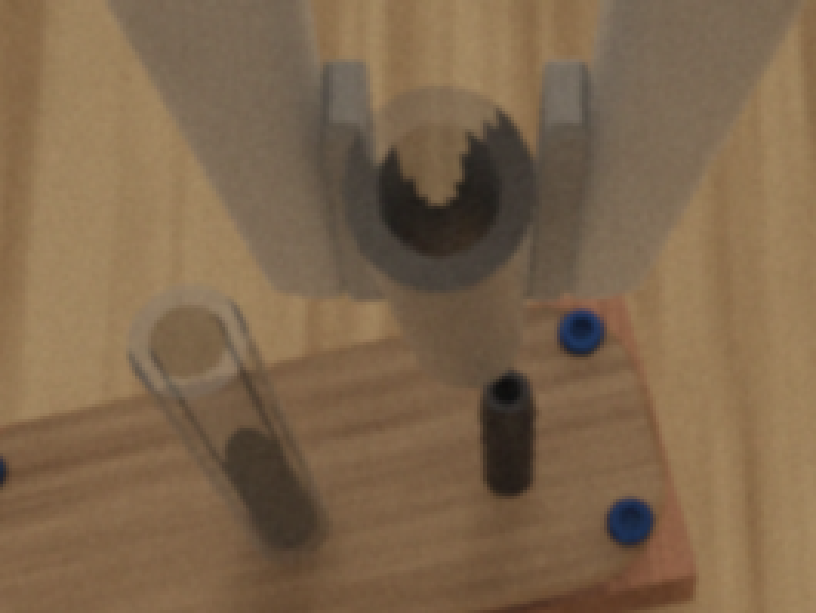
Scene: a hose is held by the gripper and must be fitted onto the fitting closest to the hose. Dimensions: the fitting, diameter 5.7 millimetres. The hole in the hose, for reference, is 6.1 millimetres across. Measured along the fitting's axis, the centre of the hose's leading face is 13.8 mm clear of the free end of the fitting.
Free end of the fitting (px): [506, 390]
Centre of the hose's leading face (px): [465, 329]
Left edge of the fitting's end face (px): [483, 391]
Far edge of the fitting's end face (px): [505, 368]
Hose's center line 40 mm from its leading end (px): [439, 193]
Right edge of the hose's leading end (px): [523, 325]
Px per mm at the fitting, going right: 10.8
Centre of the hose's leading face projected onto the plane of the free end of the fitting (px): [472, 404]
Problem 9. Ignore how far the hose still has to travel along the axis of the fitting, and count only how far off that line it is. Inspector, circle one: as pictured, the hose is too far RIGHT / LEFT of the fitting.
Left
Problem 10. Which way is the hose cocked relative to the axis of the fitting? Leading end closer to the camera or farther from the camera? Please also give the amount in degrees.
Farther, 19.4 degrees
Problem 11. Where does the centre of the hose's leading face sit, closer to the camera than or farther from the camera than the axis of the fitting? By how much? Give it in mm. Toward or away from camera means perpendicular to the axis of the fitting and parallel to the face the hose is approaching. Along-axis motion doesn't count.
Closer, 1.1 mm
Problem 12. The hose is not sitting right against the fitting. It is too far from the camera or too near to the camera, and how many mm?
Too near to the camera, by 1.1 mm.
